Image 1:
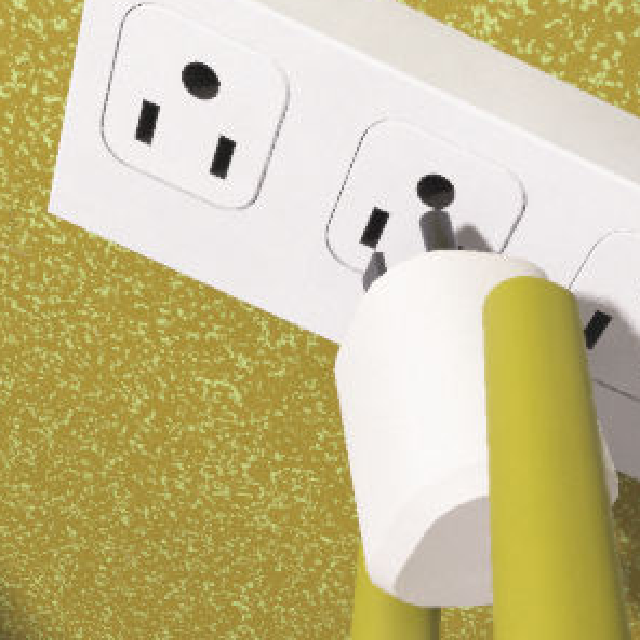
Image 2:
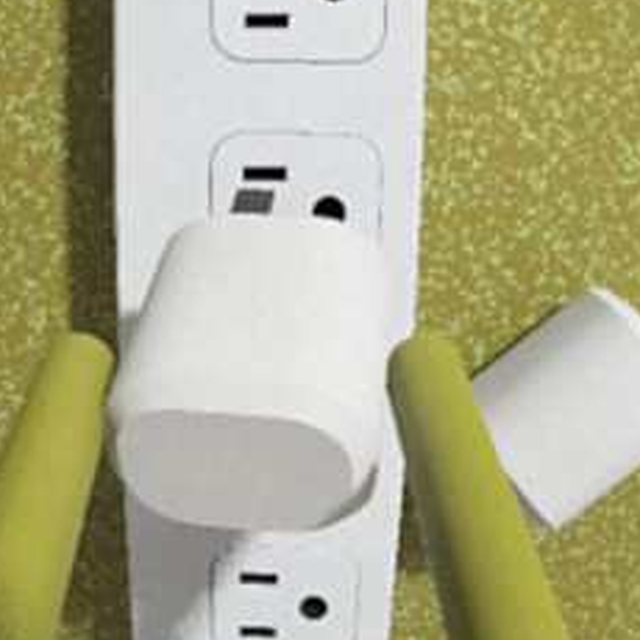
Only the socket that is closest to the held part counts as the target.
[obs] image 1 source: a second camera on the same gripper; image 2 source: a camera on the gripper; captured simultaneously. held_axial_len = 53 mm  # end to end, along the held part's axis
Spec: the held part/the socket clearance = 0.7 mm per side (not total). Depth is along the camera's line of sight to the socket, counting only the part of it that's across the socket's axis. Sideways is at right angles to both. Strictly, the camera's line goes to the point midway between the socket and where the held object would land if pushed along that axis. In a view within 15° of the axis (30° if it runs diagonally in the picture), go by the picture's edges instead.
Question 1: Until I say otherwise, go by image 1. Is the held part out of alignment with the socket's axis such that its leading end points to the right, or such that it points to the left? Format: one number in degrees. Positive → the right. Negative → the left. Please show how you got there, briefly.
Leading end at (421, 245)
30 mm back along its center line: (460, 404)
If it were straight, that would be at (367, 364)
The difference has a component of 102.5 px to the right
At about 7.47 px/mm, that's 102.5 / 7.47 = 13.7 mm
Its tail end leans asin(13.7 / 30) = 27° that way, so its leading end points to the left
=> -27
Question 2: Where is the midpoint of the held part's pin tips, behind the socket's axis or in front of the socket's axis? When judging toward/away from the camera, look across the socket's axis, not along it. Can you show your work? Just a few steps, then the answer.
Leading end at (421, 245), socket at (422, 220)
Gap along the axis ≈ 5.3 mm
Pushed straight in, it lands at (429, 227)
Its miss has a component of 3.5 px away from the viewer
Scale that way ≈ 5.34 px/mm
Offset = 3.5 / 5.34 = 0.7 mm
=> Behind
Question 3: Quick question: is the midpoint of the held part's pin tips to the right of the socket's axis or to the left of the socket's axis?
Right
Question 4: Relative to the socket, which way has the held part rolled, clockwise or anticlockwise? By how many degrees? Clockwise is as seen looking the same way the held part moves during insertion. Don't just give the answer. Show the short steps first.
Across its leading end, its midline runs from (377, 240) to (463, 250)
Matched to the socket, that would run from (377, 239) to (463, 250)
So it's rolled about 1° anticlockwise
=> 1° anticlockwise
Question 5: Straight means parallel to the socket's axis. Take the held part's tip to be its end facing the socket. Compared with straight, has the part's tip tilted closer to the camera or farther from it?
Closer to the camera.
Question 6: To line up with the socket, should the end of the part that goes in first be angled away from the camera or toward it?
away
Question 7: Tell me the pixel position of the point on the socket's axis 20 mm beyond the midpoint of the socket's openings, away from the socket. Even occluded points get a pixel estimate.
(389, 291)
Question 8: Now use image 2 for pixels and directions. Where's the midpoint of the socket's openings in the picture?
(294, 211)
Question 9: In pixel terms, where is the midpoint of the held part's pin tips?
(289, 224)
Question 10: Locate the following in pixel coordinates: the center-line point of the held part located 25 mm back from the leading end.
(267, 324)
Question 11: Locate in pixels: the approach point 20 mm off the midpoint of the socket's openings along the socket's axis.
(291, 228)
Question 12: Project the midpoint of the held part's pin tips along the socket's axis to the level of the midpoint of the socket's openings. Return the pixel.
(290, 219)
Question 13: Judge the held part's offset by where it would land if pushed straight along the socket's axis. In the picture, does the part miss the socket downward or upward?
It misses downward in the picture.
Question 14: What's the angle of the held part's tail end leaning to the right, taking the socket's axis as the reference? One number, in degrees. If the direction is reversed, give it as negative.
-6
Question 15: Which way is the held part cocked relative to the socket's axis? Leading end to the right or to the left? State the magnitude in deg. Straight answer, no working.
6° right
